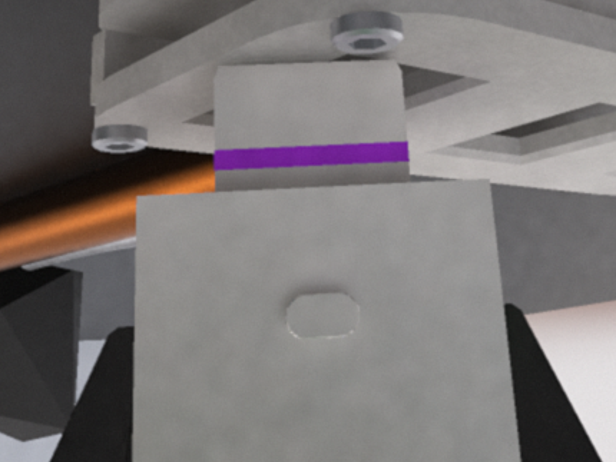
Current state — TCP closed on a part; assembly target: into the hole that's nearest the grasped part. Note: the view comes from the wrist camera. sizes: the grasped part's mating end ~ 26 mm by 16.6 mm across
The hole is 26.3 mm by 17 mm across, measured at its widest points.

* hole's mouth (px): (330, 102)
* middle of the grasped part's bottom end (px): (302, 96)
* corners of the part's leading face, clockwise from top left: (218, 66), (395, 59), (368, 120), (227, 126)
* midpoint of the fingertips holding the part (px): (316, 325)
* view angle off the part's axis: 76°
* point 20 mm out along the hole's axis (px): (341, 303)
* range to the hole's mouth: 11.0 cm
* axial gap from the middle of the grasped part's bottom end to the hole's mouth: 0.4 mm
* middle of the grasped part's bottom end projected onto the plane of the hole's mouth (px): (302, 92)
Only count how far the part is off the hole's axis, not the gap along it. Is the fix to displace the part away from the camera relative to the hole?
Yes
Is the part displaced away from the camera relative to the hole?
No
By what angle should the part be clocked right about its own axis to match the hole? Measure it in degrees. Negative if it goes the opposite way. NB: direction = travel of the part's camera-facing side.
35
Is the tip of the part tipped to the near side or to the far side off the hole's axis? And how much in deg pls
1° to the near side
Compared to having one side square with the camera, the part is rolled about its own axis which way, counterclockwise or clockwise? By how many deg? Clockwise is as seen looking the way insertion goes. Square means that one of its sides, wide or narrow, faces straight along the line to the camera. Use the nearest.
3° clockwise
